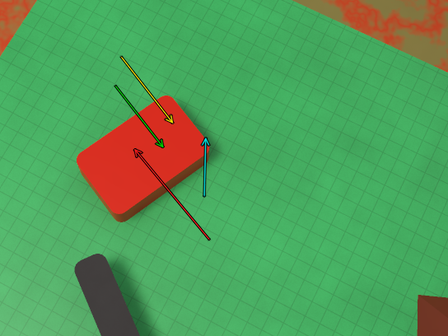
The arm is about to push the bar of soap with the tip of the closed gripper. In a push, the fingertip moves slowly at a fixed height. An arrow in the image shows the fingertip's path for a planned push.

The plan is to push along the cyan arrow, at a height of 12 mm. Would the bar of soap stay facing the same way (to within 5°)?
No.
